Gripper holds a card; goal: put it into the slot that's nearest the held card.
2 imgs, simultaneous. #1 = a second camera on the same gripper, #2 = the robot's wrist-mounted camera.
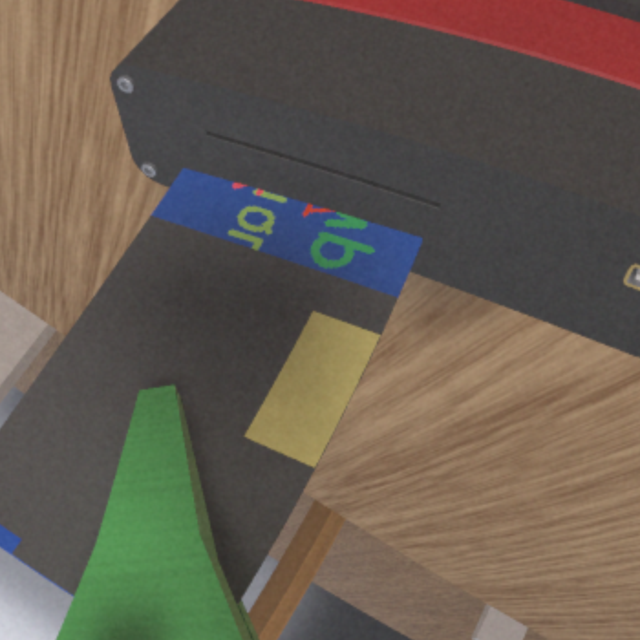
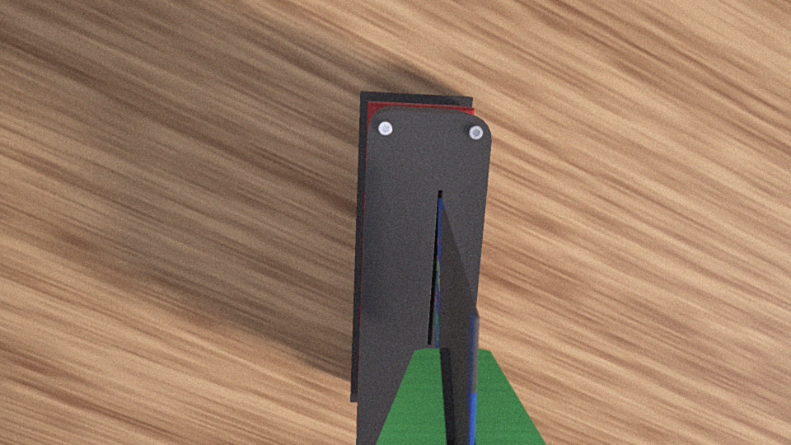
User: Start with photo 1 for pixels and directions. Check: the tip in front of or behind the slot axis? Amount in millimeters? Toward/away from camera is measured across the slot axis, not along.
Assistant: 0 mm

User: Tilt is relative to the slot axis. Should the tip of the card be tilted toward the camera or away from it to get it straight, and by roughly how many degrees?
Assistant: Away from the camera, 3°

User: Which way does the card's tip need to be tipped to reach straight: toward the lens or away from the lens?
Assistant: Away from the lens, by 3°.

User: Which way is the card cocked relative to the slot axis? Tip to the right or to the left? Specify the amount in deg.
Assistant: 1° left

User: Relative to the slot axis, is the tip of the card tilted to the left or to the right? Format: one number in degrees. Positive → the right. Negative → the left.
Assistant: -1

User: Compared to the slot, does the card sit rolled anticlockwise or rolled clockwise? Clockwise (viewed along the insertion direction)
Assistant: anticlockwise
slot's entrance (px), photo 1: [317, 167]
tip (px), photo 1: [296, 200]
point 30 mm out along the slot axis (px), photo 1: [252, 273]
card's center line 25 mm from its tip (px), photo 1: [240, 298]
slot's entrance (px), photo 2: [434, 270]
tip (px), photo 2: [438, 281]
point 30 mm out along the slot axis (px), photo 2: [445, 306]
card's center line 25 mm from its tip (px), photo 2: [443, 314]
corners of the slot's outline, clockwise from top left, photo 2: [437, 193], [441, 193], [431, 341], [427, 341]
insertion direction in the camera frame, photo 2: [-0.04, -0.25, 0.97]
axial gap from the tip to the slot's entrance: 10 mm
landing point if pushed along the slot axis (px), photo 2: [434, 270]
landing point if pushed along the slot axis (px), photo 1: [317, 166]
